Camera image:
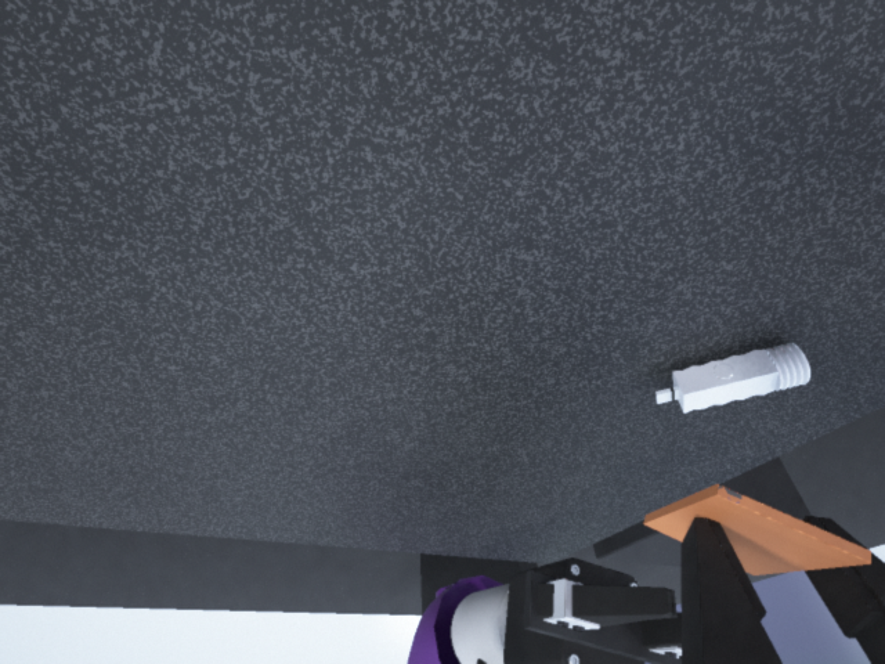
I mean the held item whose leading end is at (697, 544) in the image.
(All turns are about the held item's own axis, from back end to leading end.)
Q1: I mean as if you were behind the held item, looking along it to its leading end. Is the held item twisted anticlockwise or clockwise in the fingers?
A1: clockwise
